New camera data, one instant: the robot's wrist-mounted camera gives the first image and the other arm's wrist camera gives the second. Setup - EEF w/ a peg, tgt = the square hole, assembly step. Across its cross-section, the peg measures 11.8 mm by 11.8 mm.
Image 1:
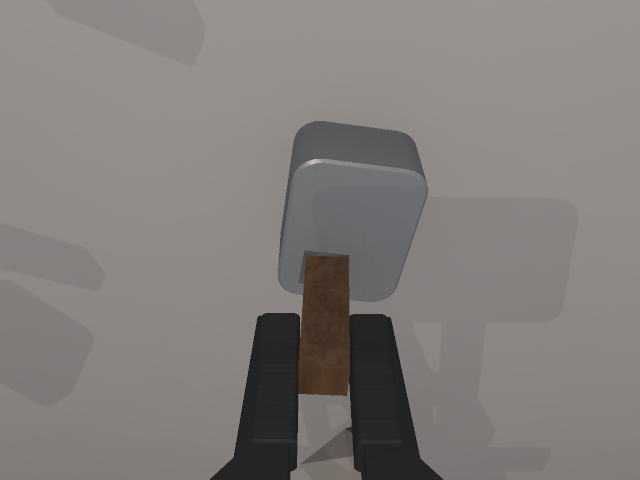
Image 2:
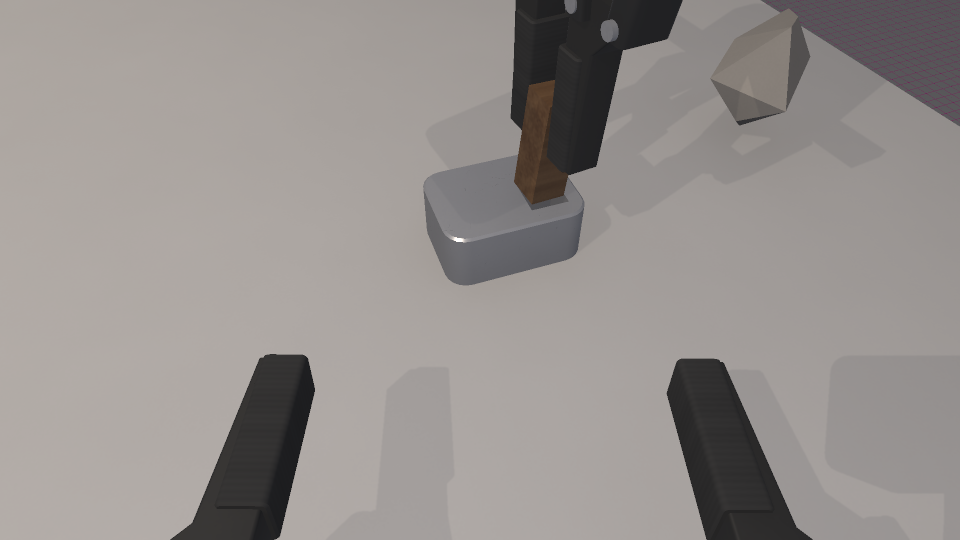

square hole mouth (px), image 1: (323, 269)
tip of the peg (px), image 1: (326, 271)
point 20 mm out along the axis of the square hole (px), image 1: (324, 322)
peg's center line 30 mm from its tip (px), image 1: (324, 361)
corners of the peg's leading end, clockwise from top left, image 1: (305, 255), (348, 257), (346, 285), (305, 284)
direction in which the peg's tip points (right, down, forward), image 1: [0.04, -0.69, 0.72]
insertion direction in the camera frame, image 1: [0.00, -0.63, 0.77]
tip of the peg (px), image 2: (538, 188)
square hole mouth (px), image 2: (542, 193)
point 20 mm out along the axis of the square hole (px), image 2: (547, 142)
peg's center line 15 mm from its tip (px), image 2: (545, 151)
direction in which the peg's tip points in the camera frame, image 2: [-0.08, 0.68, 0.73]
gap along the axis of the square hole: 1.8 mm
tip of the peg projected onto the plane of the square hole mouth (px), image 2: (538, 193)
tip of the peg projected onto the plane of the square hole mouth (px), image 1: (326, 266)
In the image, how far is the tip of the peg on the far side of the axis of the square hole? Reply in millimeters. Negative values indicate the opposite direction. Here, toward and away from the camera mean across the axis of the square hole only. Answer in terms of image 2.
0.0
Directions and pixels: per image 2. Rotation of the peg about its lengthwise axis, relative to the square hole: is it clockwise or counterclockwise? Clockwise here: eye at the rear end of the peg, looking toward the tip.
counterclockwise
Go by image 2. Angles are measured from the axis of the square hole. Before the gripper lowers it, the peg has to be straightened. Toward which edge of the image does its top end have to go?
Left
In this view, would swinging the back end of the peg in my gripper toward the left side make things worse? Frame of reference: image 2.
No
